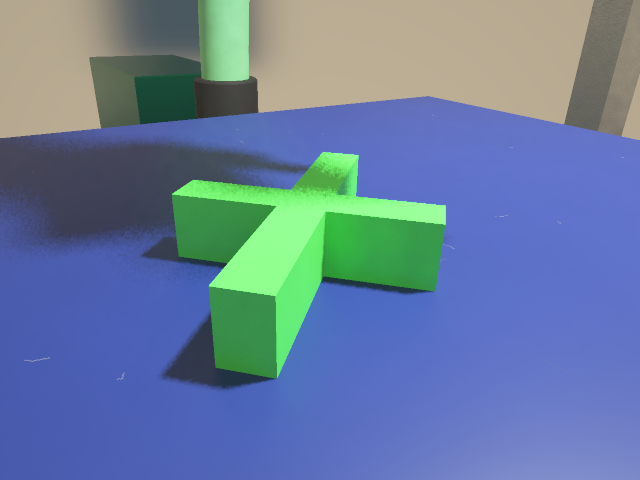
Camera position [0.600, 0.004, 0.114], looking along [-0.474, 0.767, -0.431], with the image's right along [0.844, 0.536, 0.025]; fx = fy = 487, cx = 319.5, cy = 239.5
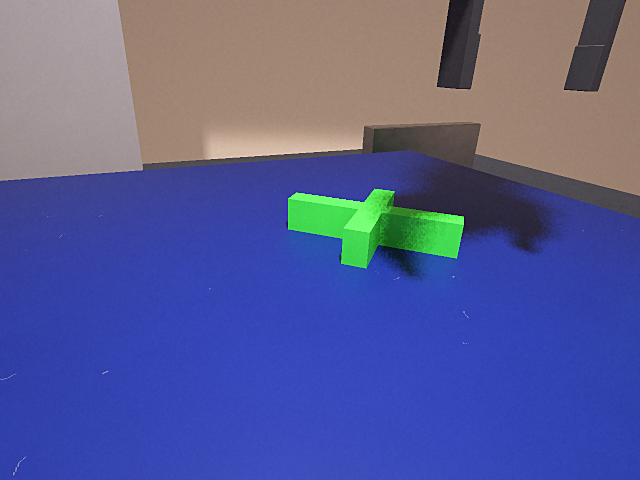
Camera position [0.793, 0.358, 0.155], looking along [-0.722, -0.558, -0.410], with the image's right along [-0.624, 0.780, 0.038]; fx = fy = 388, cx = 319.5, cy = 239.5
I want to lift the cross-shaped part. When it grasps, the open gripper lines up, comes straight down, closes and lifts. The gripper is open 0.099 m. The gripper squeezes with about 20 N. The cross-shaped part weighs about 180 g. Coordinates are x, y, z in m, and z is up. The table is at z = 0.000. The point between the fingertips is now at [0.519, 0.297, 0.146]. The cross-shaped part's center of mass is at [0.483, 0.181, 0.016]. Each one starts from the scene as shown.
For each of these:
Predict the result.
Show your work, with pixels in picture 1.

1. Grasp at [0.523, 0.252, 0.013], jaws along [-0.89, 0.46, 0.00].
Open fingertips: [382, 186] and [507, 248]
Their height above the table: 0.013 m
Way in: clear.
Between the pads: nothing. They close 0.013 m to the side of it.
Answer: The fingers miss it, and close on air.

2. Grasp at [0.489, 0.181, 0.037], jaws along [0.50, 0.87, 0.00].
Open fingertips: [210, 211] and [405, 180]
Their height above the table: 0.037 m
Way in: clear.
Between the pads: nothing. They close 0.004 m short of it.
Answer: The fingers miss it, and close on air.

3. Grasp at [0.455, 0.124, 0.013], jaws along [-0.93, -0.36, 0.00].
Open fingertips: [68, 255] and [288, 282]
Their height above the table: 0.013 m
Way in: a finger hits the cross-shaped part at [297, 230].
Answer: A finger hits the cross-shaped part on the way in.

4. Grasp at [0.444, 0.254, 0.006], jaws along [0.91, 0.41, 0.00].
Open fingertips: [243, 187] and [396, 198]
Their height above the table: 0.006 m
Way in: clear.
The fingers overlap it by 0.027 m from their tips.
Width at the pads: 0.022 m
Once gripped, the pads press on it head-on.
Weight: about 180 g
Center of mass: [306, 232], 0.081 m horizontally from the middle of where it's gripped
The pads can hold that.
Answer: It's held firmly, and lifts cleanly.

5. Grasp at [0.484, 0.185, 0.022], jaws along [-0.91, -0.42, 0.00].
Open fingertips: [213, 212] and [417, 228]
Their height above the table: 0.022 m
Way in: a finger hits the cross-shaped part at [423, 204].
Answer: A finger hits the cross-shaped part on the way in.

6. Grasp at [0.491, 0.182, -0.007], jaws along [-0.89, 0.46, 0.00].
Open fingertips: [275, 240] and [379, 332]
Their height above the table: -0.007 m
Way in: a finger hits the table at [260, 232].
Answer: A finger hits the table on the way in.
